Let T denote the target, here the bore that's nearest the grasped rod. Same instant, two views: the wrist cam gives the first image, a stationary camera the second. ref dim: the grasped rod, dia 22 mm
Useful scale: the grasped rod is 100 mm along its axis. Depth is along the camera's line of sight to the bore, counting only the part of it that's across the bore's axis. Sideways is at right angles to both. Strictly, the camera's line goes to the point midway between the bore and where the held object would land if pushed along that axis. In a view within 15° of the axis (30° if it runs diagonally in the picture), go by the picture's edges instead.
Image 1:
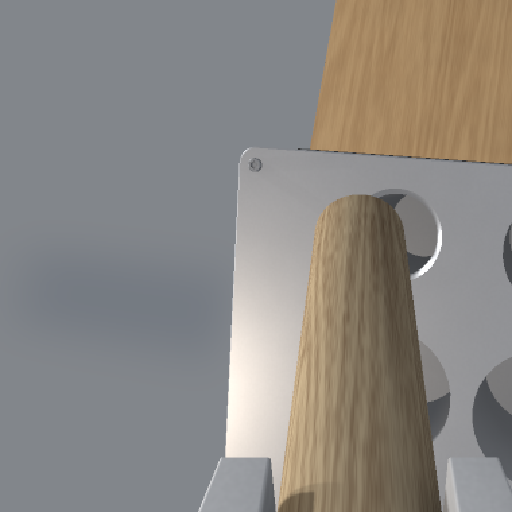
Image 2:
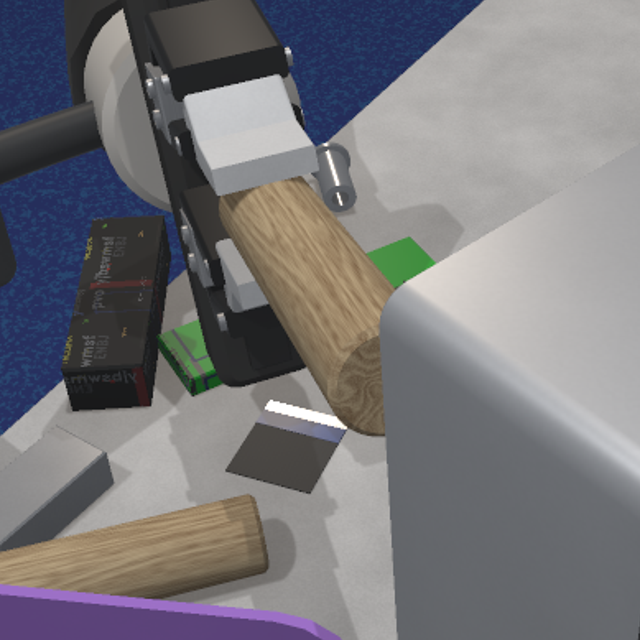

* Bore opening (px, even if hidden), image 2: (489, 462)
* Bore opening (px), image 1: (394, 235)
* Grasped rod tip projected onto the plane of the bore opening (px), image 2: (479, 451)
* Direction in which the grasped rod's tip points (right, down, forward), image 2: [0.35, 0.36, -0.87]
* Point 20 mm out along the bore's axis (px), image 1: (377, 243)
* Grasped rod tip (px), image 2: (390, 383)
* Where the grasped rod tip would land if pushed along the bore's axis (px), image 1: (380, 225)
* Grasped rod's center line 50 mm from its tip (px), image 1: (359, 363)
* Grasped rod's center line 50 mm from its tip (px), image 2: (317, 279)
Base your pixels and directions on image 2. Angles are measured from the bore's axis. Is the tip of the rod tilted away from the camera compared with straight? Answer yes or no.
no
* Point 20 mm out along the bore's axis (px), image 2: (409, 400)
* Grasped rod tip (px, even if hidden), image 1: (359, 232)
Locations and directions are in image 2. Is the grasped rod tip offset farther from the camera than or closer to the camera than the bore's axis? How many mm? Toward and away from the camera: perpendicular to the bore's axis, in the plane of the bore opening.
Closer, 5.0 mm
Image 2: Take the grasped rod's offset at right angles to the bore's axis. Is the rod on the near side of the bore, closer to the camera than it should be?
Yes
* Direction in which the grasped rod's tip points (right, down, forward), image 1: [0.00, -0.49, 0.87]
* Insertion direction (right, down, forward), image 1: [0.27, -0.11, 0.96]
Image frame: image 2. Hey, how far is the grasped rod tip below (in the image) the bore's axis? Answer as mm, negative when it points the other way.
-0.4
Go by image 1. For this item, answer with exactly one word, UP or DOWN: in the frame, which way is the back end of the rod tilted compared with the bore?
DOWN
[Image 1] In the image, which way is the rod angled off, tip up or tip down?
Tip up
